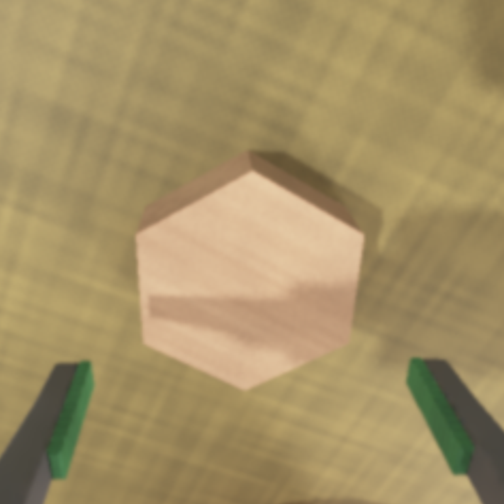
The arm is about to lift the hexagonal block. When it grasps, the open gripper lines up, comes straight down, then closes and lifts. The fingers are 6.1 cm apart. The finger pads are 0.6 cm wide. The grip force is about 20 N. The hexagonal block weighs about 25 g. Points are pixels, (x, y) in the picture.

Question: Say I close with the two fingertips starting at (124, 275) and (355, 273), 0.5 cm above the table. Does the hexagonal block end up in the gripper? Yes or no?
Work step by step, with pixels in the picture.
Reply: Way in: clear.
The fingers overlap it by 1.3 cm from their tips.
Width at the pads: 5.1 cm
Once gripped, the pads press on it head-on.
Weight: about 25 g
Center of mass: (245, 274), 0.2 cm horizontally from the middle of where it's gripped
The pads can hold that.
Answer: Yes
